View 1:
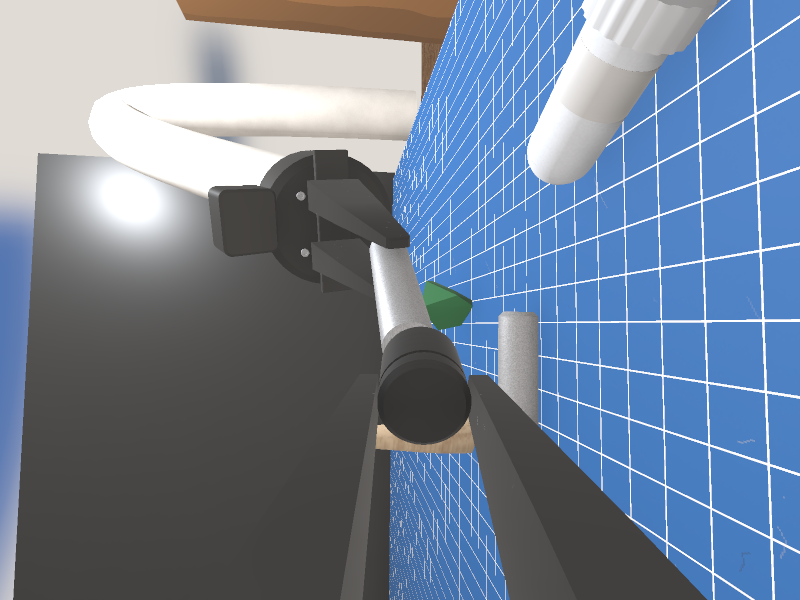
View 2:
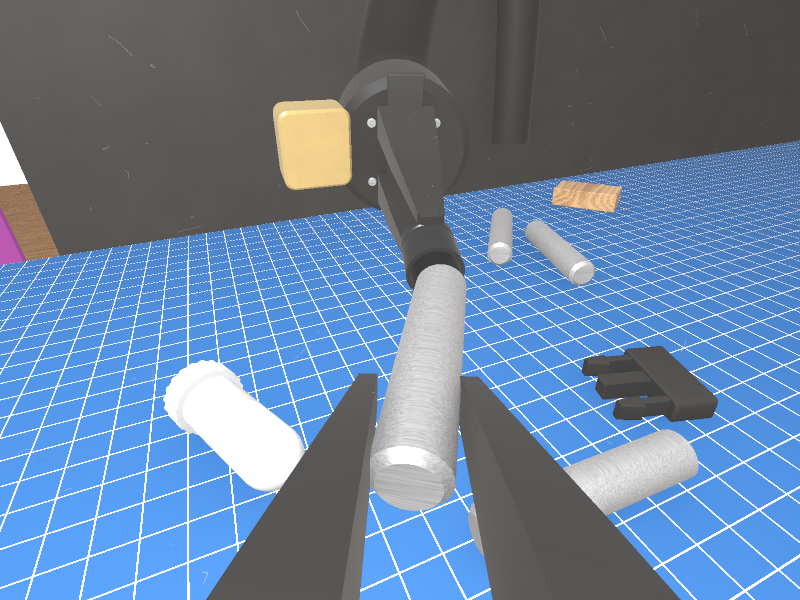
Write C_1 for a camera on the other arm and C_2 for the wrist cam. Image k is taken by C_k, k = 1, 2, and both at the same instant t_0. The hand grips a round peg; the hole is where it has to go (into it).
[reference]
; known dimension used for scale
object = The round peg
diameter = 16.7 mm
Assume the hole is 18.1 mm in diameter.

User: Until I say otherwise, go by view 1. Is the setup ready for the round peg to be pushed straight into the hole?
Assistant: Not yet. Tilt the round peg's rear end 5° right and 15° away from the camera, pivoting on its tip. Shift the round peg 3 mm right. Then guide it straight in.
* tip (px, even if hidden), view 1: [410, 349]
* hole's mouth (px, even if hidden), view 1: [420, 363]
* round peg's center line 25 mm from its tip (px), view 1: [400, 307]
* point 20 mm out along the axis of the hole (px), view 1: [417, 338]
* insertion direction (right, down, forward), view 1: [-0.01, 0.25, -0.97]
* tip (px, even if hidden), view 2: [441, 284]
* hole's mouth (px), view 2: [435, 273]
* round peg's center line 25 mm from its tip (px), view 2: [434, 325]
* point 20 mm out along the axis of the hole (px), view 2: [445, 308]
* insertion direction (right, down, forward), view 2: [-0.09, -0.60, 0.80]
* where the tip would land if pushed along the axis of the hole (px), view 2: [436, 267]
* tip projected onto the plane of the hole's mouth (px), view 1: [411, 363]

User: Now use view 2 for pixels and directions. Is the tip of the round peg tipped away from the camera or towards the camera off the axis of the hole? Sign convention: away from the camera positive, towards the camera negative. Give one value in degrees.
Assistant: 11

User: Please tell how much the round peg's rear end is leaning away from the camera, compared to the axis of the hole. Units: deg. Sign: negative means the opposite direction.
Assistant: -11

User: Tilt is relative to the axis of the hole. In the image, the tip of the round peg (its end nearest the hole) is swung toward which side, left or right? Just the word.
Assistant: right

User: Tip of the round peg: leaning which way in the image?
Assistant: Right
